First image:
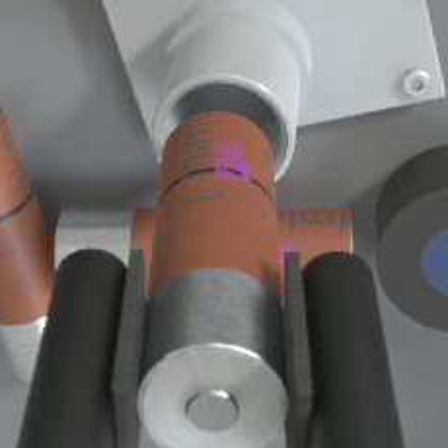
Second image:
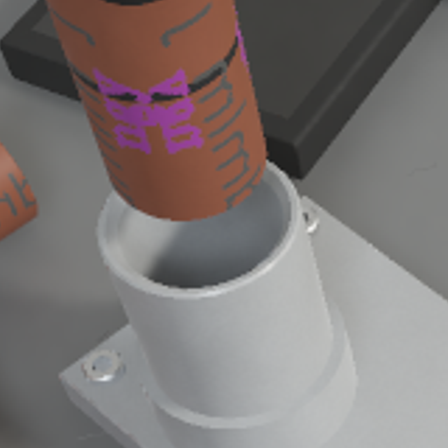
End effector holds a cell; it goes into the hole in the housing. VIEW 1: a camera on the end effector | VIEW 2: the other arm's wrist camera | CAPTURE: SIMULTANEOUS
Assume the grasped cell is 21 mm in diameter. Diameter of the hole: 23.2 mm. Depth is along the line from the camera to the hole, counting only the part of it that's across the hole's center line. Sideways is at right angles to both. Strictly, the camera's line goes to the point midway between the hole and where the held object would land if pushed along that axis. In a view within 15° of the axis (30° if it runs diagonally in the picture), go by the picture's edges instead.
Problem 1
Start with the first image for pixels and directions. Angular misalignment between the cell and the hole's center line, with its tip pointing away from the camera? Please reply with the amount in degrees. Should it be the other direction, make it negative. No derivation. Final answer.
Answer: 1
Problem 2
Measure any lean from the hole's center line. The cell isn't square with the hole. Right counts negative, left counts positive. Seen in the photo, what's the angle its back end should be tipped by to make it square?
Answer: 5°
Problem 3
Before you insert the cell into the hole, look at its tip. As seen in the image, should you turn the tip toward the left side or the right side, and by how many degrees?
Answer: The right side, 5 degrees
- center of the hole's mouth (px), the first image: x=222, y=139
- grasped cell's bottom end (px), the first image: x=217, y=160
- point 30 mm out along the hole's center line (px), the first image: x=205, y=220
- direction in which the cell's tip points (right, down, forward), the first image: [0.01, -0.48, 0.88]
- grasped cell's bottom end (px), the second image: x=187, y=160
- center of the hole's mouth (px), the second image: x=198, y=218
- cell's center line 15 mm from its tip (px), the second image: x=163, y=76
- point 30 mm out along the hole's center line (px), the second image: x=139, y=41
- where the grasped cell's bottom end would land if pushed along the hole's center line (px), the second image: x=205, y=215
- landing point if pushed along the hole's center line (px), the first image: x=222, y=134
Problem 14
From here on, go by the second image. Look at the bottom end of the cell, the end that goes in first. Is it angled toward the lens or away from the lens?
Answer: away
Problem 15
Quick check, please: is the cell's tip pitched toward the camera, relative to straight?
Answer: No
